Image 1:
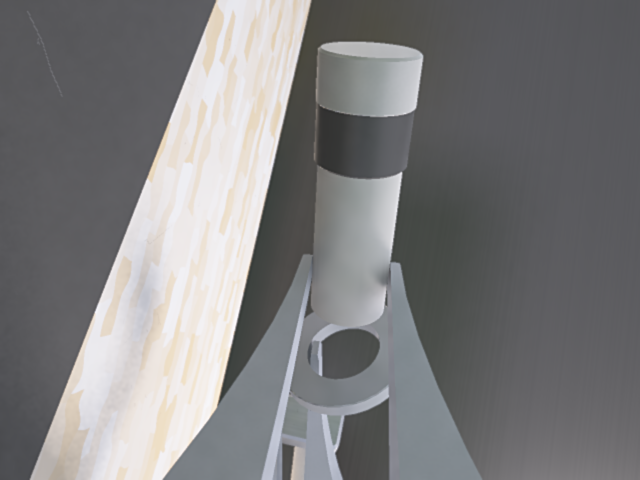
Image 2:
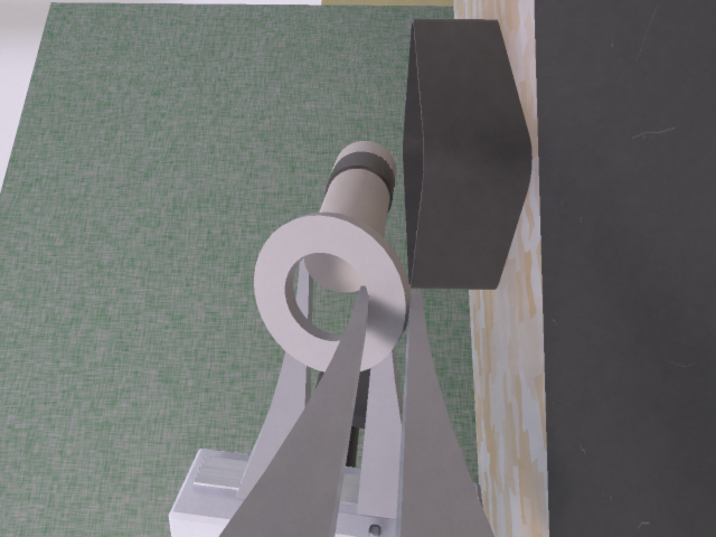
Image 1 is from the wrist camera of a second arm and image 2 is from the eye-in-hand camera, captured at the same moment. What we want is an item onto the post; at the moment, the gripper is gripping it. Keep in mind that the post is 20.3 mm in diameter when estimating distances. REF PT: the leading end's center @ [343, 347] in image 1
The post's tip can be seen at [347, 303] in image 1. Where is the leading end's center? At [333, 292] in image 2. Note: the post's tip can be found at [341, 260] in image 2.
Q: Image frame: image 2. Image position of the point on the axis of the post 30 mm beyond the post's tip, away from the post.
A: [323, 327]
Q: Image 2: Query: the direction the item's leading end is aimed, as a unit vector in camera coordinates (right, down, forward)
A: [0.39, -0.29, 0.88]
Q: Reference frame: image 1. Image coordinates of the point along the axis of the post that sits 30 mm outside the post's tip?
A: [339, 383]
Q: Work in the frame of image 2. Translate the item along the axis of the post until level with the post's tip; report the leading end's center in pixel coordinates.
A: [341, 260]
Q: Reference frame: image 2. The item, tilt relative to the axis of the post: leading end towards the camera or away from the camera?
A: away
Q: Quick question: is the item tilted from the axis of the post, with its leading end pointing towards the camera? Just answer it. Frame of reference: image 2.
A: no
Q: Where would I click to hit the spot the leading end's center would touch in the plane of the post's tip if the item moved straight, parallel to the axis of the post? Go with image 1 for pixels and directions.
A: [347, 303]
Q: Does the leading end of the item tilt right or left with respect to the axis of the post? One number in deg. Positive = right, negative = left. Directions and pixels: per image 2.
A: 19.0
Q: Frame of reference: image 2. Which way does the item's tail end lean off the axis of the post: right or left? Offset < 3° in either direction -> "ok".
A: left
